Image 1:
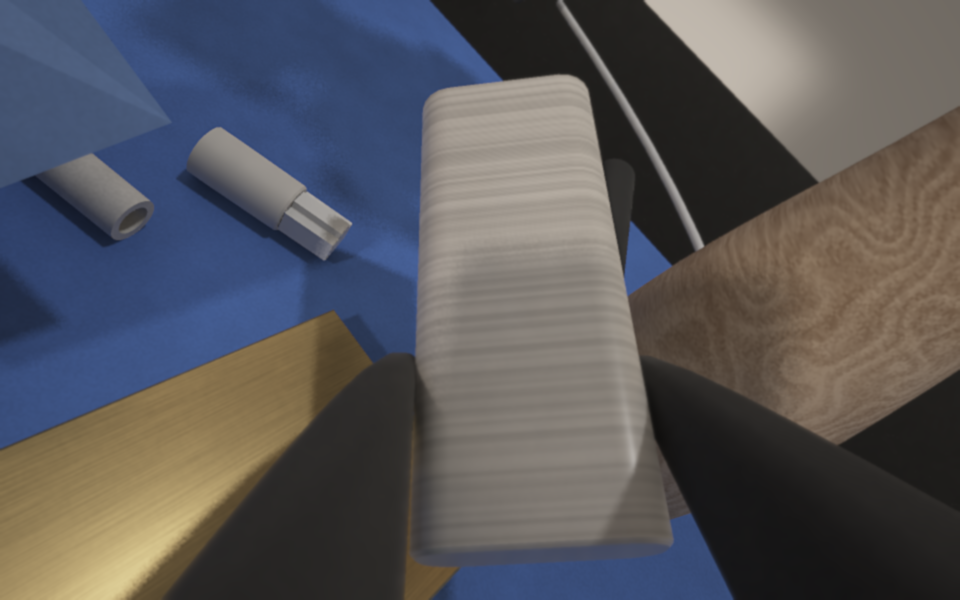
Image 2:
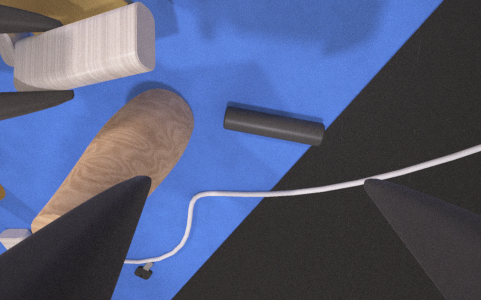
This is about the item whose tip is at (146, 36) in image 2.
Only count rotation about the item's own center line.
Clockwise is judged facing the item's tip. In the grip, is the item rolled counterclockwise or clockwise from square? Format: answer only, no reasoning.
clockwise
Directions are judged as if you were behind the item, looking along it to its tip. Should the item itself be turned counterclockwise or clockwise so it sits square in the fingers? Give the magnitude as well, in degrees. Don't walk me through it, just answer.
clockwise, 12 degrees
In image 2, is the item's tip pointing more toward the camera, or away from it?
toward
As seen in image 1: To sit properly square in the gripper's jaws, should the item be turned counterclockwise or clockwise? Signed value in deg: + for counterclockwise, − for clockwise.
-12
